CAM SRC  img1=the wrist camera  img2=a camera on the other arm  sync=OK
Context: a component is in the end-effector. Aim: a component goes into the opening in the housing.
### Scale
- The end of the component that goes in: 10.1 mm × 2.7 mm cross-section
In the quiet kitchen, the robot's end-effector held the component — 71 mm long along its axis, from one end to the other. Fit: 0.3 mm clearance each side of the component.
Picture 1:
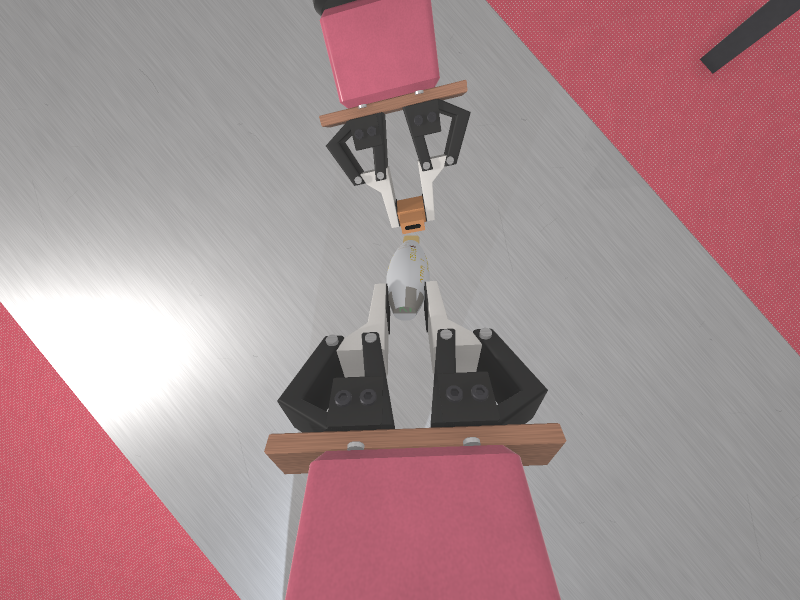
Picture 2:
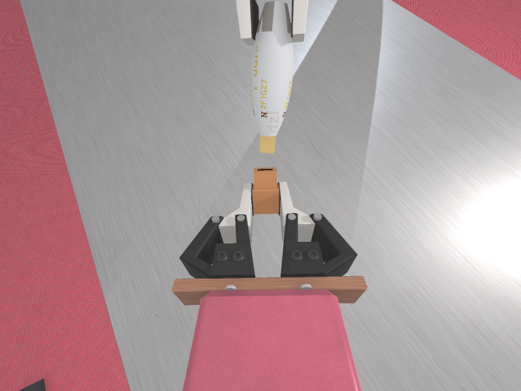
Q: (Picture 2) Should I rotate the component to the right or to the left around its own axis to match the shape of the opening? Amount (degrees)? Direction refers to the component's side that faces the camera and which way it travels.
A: Right, 9°
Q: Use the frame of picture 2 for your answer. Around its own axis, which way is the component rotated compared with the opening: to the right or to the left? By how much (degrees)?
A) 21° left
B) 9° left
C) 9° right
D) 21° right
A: B
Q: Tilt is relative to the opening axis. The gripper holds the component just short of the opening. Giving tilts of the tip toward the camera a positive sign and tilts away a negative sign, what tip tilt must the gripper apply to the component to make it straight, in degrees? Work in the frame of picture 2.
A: +3°
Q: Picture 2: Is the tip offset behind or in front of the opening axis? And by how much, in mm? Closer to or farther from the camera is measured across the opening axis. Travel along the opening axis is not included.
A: 0 mm
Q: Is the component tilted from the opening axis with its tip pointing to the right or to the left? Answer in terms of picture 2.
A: Left
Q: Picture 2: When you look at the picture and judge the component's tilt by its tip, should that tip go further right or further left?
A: The tip should go further right.
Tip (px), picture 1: [411, 236]
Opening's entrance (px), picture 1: [412, 226]
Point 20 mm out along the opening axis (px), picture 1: [414, 243]
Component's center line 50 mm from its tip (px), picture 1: [407, 285]
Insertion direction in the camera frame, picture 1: [-0.01, -0.68, 0.73]
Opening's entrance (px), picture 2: [265, 169]
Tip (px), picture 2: [266, 152]
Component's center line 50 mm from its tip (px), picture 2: [272, 59]
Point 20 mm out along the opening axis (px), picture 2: [264, 139]
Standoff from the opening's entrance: 12 mm
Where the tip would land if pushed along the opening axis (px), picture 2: [267, 169]
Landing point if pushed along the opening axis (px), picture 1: [410, 227]
